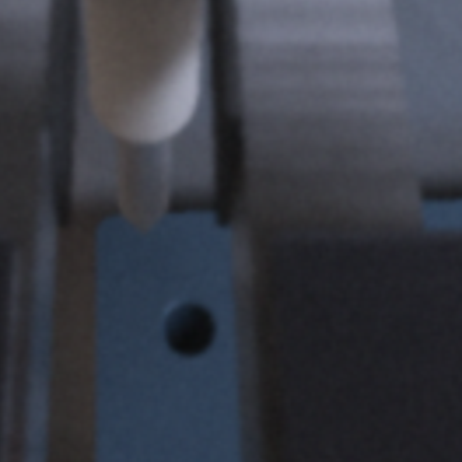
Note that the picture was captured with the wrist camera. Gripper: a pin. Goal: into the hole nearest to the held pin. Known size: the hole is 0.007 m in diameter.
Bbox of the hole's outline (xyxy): [163, 301, 213, 354]
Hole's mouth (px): (188,327)
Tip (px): (143,230)
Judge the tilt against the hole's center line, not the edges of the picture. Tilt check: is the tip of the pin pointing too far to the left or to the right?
left
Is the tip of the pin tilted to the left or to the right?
The tip is tilted to the left.
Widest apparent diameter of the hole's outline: 54 px
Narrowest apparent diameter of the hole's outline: 50 px
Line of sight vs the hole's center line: 18°
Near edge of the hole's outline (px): (190,354)
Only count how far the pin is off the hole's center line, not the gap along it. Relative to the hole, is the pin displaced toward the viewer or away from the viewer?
Toward the viewer
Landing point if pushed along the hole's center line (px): (155,356)
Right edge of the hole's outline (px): (213,325)
